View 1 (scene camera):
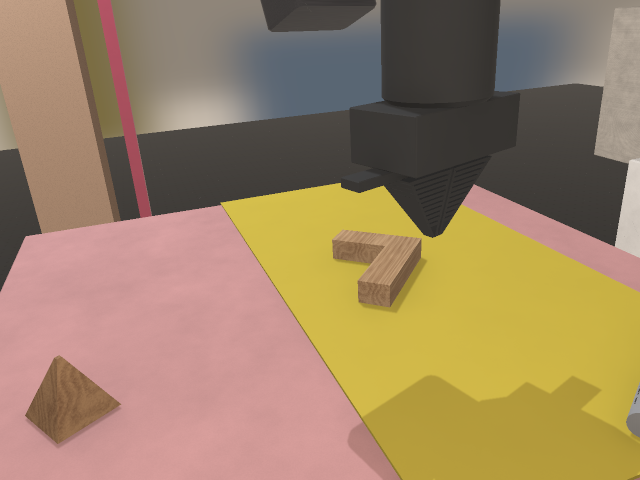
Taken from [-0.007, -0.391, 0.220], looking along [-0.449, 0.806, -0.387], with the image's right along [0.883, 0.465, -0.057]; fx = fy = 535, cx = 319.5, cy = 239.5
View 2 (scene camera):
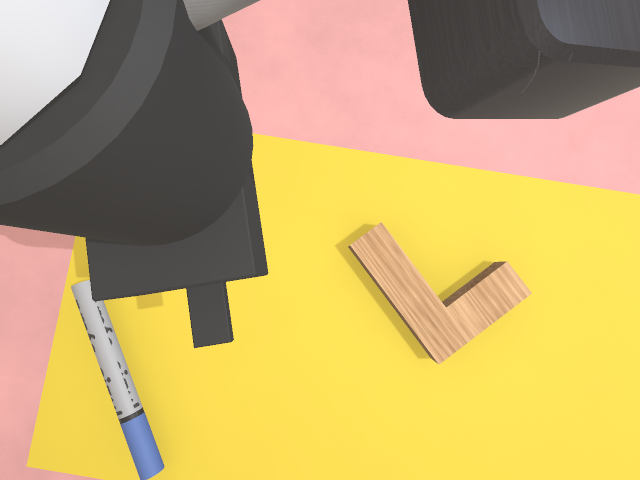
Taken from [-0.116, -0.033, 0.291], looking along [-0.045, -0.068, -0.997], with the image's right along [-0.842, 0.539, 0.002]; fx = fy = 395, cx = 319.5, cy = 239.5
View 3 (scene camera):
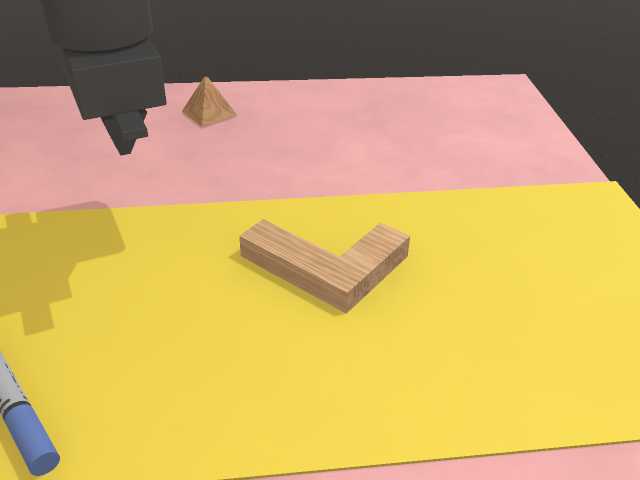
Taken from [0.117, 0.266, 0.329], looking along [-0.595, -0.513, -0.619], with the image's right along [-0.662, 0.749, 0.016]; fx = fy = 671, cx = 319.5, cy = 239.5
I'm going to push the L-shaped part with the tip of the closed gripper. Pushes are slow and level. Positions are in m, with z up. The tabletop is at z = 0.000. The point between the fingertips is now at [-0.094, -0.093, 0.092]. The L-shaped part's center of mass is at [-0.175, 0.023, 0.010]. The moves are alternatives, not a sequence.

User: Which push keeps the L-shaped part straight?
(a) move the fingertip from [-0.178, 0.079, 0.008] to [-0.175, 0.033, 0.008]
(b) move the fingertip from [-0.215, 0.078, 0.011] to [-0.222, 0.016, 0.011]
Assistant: (a)

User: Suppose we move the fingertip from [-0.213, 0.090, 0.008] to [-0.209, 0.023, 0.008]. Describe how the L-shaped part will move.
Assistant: It slides, and turns counterclockwise by about 35° (seen from above).

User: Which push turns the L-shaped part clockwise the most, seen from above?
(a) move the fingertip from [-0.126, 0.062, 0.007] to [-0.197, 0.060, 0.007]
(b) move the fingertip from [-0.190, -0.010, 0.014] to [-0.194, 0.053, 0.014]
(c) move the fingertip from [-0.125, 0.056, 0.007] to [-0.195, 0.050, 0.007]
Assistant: (b)

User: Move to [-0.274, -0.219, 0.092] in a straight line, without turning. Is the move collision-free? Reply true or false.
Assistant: true

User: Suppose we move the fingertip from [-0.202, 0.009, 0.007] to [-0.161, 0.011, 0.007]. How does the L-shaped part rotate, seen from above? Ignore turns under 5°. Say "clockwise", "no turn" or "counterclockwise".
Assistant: counterclockwise

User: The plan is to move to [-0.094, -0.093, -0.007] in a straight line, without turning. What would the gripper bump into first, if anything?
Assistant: The table

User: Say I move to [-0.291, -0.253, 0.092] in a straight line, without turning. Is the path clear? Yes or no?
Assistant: Yes
